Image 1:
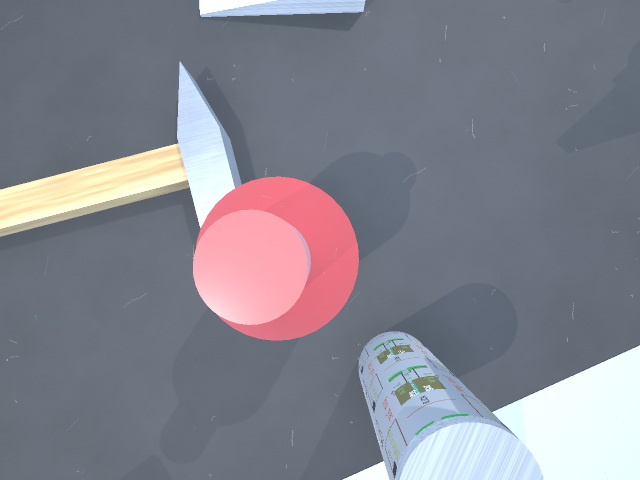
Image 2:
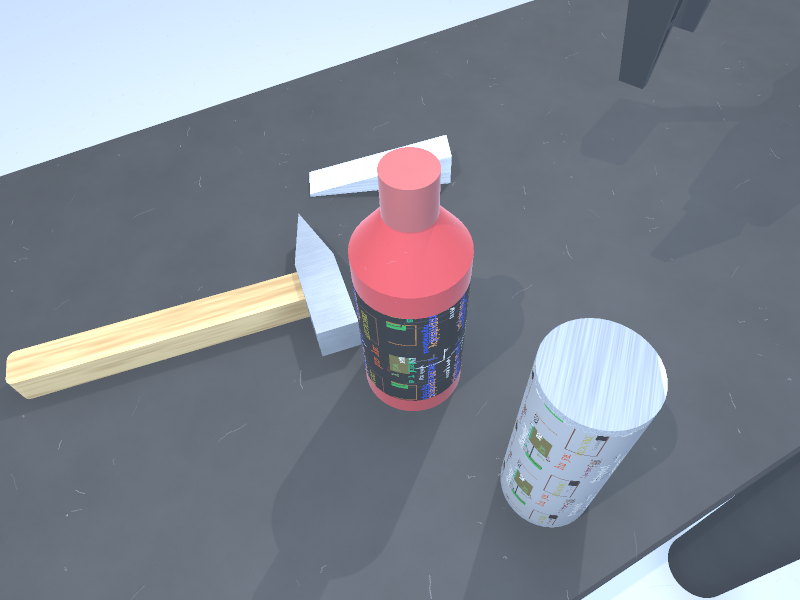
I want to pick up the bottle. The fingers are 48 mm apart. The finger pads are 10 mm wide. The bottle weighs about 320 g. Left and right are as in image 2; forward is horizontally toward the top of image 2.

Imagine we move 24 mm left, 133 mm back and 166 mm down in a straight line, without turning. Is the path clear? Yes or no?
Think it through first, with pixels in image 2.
Path of the gripper's tip: (659, 53) to (575, 490)
Height above the table: 205 mm to 39 mm
After 102 mm, a finger hits the can at (601, 320).
Answer: No
